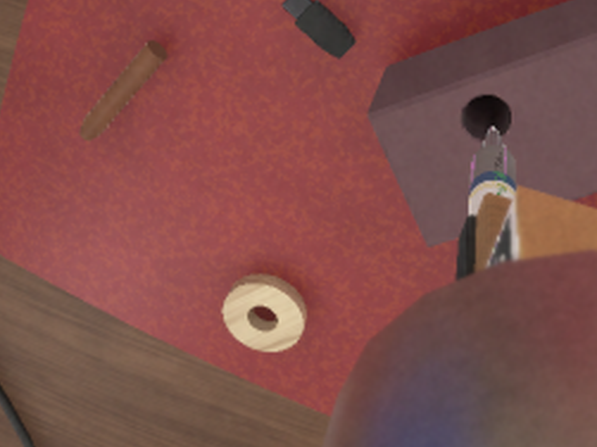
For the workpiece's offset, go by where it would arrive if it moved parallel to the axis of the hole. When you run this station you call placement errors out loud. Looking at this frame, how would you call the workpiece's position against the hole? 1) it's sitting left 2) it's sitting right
2
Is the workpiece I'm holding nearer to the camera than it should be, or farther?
It's nearer than it should be.
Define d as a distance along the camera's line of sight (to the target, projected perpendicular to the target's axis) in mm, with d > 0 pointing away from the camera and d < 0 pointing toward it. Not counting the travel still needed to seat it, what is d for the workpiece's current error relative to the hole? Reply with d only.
-1.6
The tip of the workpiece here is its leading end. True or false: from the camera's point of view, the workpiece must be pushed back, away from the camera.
True
